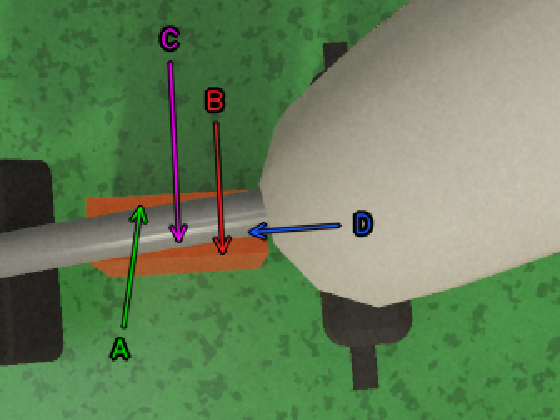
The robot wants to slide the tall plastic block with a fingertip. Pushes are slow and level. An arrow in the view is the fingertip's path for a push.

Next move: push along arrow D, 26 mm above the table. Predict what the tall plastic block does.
It slides along with almost no turn.

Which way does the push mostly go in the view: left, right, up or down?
left

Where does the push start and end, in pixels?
From [338, 225] to [251, 232]
